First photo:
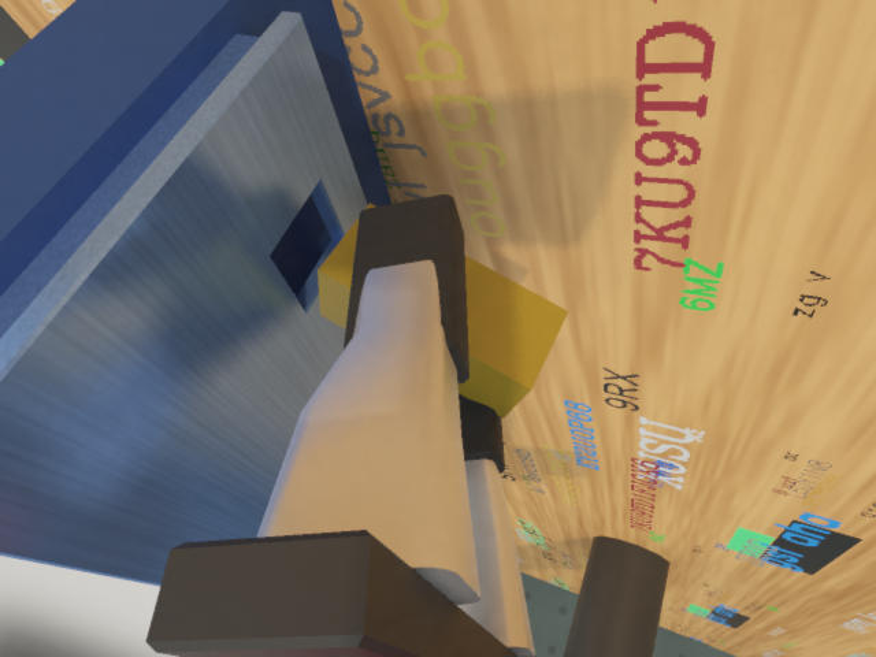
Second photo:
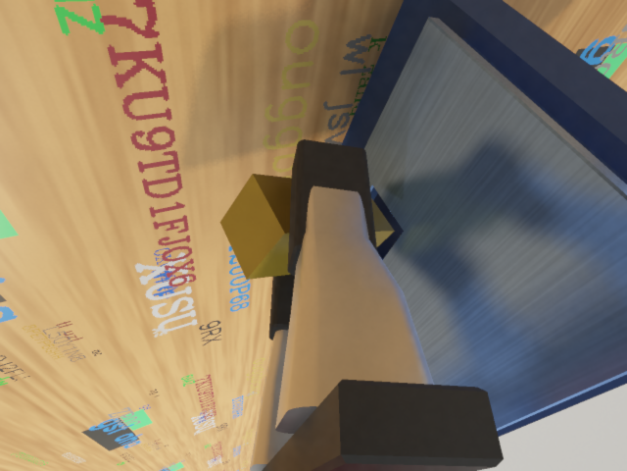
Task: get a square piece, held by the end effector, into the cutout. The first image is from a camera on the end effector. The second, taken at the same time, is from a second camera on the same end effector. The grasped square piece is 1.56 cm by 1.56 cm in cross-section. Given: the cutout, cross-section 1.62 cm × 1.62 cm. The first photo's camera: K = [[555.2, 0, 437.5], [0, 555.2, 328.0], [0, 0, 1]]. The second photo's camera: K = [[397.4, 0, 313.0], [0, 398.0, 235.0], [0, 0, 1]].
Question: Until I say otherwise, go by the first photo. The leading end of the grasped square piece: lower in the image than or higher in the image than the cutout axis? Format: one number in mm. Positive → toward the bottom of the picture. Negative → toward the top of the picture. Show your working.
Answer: Tip at [344, 261], cutout at [313, 248]
Gap along the axis ≈ 5.7 mm
Pushed straight in, it lands at [316, 253]
Its miss has a component of 4.0 px toward the bottom of the picture
Scale that way ≈ 5.7 px/mm
Offset = 4.0 / 5.7 = 0.7 mm
Final answer: 0.7
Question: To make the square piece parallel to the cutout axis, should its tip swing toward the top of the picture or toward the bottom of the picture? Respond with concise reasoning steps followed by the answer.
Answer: Tip at [344, 261]
30 mm back along its center line: [495, 345]
If it were straight, that would be at [508, 304]
The difference has a component of 44.3 px toward the bottom of the picture
At about 6.1 px/mm, that's 44.3 / 6.1 = 7.3 mm
Its tail end leans asin(7.3 / 30) = 14° that way, so its tip points toward the top of the picture
Final answer: Down
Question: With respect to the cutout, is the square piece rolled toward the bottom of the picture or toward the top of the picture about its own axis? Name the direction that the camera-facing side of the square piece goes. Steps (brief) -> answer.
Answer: Across its tip, its midline runs from [318, 294] to [367, 230]
Matched to the cutout, that would run from [319, 295] to [367, 229]
So it's rolled about 2° toward the top of the picture
Final answer: Up
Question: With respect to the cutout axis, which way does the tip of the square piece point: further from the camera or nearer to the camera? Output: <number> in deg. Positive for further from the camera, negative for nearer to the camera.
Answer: -12
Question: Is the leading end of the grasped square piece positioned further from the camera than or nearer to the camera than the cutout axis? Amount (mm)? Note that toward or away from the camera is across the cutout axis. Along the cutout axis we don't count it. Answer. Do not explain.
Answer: Further, 1.2 mm
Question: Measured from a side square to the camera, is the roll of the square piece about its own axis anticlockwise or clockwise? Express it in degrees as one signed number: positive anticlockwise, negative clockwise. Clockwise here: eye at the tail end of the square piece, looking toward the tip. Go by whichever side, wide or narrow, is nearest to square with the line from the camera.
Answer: -28
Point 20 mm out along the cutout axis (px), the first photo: [416, 275]
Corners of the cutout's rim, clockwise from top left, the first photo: [320, 182], [346, 243], [306, 310], [271, 255]
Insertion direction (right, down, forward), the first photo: [-0.92, -0.26, 0.30]
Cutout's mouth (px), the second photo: [374, 227]
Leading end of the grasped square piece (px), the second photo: [360, 226]
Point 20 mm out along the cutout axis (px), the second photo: [313, 237]
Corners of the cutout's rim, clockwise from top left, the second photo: [372, 186], [402, 230], [376, 266], [351, 224]
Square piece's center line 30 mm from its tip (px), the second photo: [277, 227]
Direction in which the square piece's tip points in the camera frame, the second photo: [0.70, -0.02, 0.72]
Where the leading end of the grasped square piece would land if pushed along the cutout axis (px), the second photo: [376, 223]
